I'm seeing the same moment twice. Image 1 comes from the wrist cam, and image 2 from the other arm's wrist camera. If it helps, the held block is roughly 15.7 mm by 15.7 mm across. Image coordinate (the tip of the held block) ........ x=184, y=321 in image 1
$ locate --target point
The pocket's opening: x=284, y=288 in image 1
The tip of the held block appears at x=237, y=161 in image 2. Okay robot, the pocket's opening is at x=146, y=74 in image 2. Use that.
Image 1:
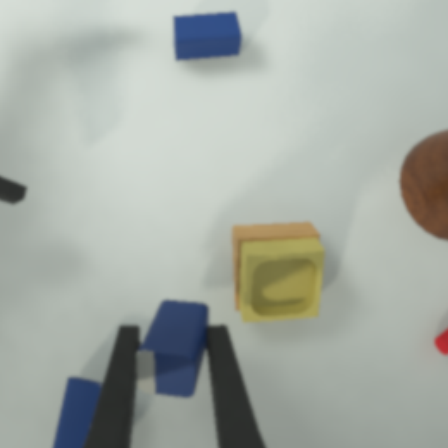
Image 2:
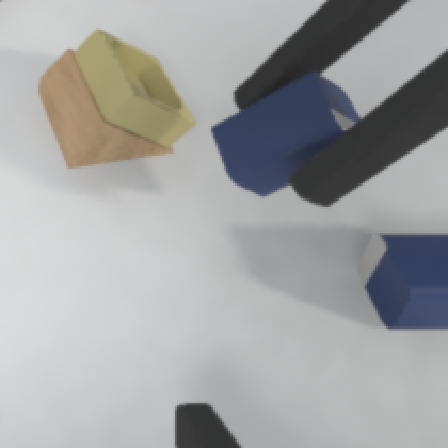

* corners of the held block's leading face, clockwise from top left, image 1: x=159, y=298, x=210, y=302, x=209, y=342, x=160, y=337
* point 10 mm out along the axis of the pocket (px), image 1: x=290, y=302
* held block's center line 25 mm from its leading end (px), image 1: x=168, y=368
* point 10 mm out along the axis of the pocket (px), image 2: x=171, y=50
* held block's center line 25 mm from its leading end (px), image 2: x=329, y=114
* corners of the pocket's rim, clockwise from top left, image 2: x=106, y=35, x=156, y=60, x=188, y=114, x=135, y=89
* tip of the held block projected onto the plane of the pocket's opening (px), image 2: x=219, y=176
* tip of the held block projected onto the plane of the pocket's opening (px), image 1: x=184, y=311
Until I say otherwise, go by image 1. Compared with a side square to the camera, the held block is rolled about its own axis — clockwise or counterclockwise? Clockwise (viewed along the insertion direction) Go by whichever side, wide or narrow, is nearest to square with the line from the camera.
counterclockwise
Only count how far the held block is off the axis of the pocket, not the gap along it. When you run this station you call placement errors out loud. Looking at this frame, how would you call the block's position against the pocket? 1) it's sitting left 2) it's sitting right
1
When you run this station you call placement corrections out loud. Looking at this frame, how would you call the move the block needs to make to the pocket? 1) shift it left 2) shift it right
2
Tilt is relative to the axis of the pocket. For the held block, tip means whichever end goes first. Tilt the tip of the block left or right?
Left
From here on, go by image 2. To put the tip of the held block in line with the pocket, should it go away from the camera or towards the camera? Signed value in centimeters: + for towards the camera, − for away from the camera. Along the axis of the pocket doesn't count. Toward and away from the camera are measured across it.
-1.35
